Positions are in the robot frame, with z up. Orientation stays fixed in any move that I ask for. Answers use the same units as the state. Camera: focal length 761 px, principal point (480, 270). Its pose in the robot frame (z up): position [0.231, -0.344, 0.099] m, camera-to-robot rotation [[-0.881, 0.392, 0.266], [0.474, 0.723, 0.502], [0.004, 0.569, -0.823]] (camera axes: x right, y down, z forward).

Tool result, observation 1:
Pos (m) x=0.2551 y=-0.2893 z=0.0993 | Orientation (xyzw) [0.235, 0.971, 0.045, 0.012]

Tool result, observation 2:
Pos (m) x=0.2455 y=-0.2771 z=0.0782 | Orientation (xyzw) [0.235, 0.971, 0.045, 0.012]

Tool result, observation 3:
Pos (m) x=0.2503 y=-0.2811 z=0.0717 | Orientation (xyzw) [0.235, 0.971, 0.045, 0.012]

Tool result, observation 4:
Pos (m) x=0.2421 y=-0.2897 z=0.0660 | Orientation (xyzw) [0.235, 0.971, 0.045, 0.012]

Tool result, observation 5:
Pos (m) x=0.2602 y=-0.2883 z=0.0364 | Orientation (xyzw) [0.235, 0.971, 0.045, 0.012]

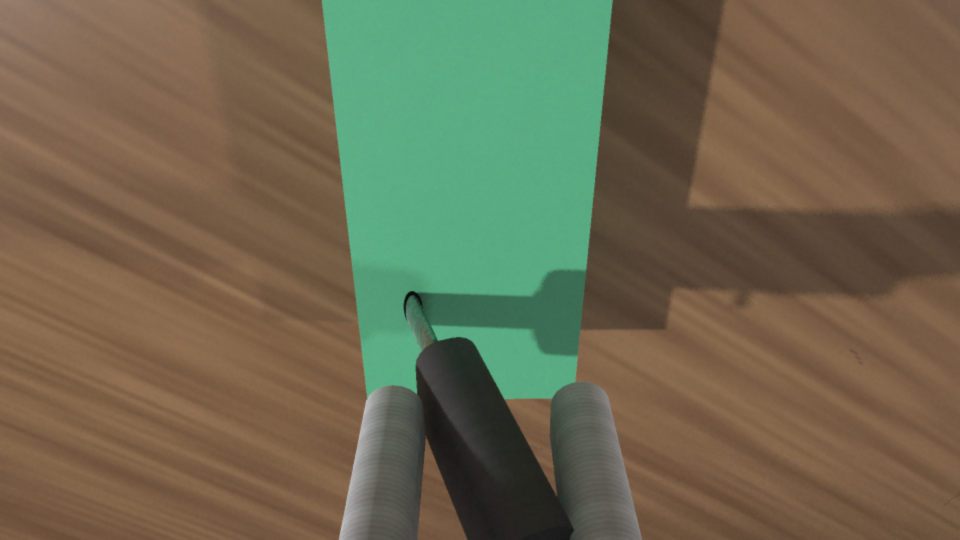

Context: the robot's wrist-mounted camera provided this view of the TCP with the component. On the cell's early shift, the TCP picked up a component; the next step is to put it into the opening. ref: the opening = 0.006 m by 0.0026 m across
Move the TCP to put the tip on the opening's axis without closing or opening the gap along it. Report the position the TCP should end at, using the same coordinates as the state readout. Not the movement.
x=0.2602 y=-0.2883 z=0.0364
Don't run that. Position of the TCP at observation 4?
x=0.2421 y=-0.2897 z=0.0660
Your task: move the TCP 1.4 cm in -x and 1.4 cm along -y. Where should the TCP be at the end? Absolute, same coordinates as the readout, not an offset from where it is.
x=0.2462 y=-0.3023 z=0.0364
